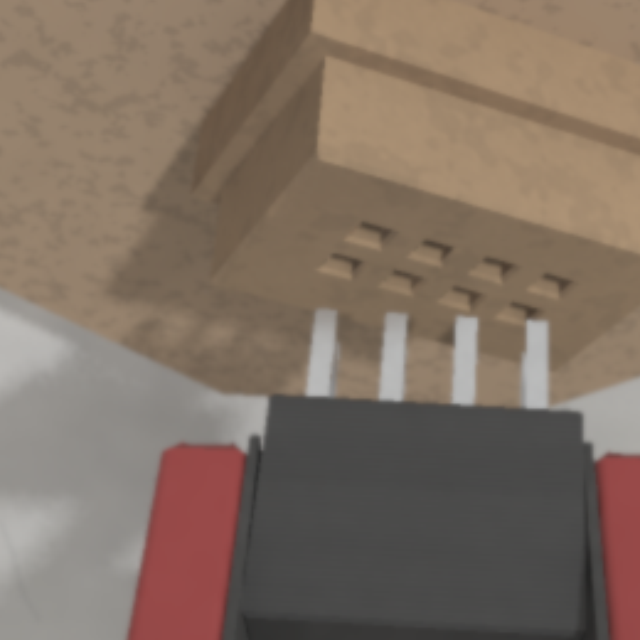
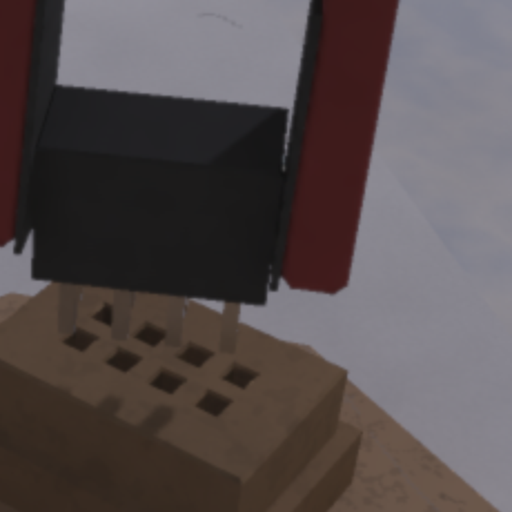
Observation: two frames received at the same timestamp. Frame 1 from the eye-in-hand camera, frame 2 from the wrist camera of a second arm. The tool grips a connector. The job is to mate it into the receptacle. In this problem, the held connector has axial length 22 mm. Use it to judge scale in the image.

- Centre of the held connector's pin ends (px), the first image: (431, 336)
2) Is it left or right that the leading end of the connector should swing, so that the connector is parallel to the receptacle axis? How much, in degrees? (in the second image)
1.6 degrees left
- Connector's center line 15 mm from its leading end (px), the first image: (418, 542)
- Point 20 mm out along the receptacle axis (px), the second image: (178, 185)
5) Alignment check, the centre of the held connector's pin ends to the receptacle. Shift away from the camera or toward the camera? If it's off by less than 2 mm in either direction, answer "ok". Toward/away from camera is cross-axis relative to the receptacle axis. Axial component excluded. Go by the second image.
ok
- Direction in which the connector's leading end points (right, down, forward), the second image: [-0.01, 0.79, 0.61]
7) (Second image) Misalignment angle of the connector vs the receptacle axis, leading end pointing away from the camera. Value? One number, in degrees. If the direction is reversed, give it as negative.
0.6
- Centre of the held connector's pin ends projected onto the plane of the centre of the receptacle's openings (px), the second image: (145, 359)
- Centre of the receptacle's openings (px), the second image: (158, 357)
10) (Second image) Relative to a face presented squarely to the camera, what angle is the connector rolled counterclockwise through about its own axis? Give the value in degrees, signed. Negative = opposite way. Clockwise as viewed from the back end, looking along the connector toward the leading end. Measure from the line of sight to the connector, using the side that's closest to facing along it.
-4.0
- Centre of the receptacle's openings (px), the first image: (448, 276)
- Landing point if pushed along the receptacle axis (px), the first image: (432, 280)
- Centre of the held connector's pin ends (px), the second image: (149, 321)
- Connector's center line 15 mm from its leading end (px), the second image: (159, 191)
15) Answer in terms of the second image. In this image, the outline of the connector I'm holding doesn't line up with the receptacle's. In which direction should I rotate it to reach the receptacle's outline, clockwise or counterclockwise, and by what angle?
Clockwise, 26.0°.
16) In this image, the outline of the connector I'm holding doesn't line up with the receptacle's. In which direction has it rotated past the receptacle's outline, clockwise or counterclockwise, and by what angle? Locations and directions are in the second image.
Counterclockwise, 26.0°.
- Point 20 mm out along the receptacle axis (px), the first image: (442, 545)
